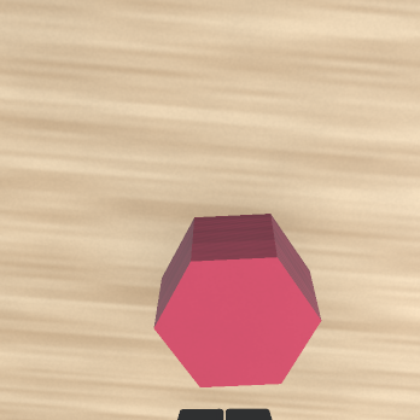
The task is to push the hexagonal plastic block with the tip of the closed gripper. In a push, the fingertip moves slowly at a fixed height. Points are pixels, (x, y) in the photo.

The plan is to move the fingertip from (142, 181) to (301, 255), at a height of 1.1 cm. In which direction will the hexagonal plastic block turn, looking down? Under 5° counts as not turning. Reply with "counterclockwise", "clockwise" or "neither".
clockwise
